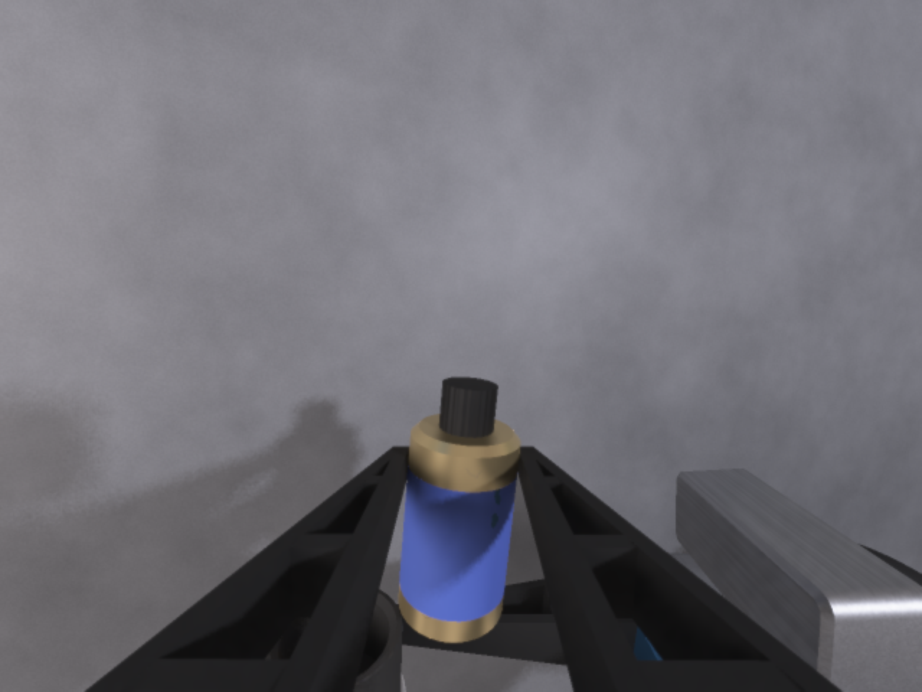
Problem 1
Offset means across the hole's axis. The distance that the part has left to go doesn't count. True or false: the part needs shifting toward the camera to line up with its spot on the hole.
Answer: False

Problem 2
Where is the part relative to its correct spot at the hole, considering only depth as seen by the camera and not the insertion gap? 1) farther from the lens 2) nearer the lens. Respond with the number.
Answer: 2

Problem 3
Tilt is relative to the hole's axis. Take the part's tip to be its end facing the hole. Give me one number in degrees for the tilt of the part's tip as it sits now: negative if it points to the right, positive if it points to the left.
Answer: +3°

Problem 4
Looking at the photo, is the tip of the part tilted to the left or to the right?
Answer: To the left.

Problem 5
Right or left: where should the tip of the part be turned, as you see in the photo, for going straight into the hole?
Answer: right

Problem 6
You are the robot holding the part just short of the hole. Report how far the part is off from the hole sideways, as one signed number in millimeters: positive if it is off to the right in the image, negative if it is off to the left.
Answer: +31.7 mm

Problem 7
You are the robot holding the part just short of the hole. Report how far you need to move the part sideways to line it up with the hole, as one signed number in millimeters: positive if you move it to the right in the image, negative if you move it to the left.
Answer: -31.7 mm
